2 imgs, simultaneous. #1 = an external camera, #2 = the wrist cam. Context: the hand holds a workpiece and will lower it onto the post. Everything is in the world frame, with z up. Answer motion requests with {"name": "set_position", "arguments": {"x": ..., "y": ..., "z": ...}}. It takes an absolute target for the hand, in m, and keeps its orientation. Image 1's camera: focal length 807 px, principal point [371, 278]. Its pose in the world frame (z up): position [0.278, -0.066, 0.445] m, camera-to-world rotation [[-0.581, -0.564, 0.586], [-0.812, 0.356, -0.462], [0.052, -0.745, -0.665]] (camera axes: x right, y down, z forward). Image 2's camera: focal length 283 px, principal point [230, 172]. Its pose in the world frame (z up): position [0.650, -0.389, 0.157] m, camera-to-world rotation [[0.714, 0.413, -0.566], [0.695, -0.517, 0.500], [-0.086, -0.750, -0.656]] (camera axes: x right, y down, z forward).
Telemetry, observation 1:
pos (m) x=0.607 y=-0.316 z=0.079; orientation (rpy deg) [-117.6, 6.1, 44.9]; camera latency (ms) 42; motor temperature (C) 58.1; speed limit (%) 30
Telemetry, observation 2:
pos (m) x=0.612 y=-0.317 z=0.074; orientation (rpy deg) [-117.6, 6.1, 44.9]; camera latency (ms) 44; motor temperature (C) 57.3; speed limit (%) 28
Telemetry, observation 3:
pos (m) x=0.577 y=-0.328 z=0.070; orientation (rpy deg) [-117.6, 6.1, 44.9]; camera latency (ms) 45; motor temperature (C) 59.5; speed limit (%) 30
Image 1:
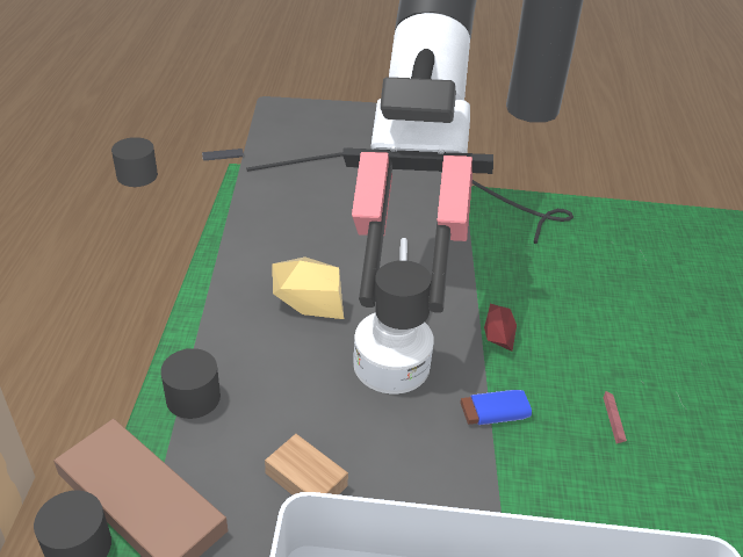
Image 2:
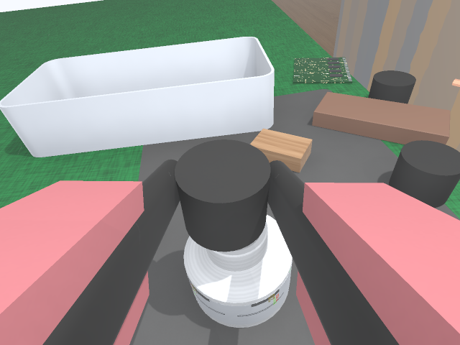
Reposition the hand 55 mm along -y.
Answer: {"name": "set_position", "arguments": {"x": 0.577, "y": -0.383, "z": 0.070}}

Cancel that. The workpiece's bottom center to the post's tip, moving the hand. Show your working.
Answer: Now at x=0.577 y=-0.328 z=0.070
Move by x=0.002 y=0.003 z=-0.009
x: 0.577 + 0.002 = 0.579
y: -0.328 + 0.003 = -0.325
z: 0.070 - 0.009 = 0.061
Answer: {"name": "set_position", "arguments": {"x": 0.579, "y": -0.325, "z": 0.061}}

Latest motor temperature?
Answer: 59.5 C
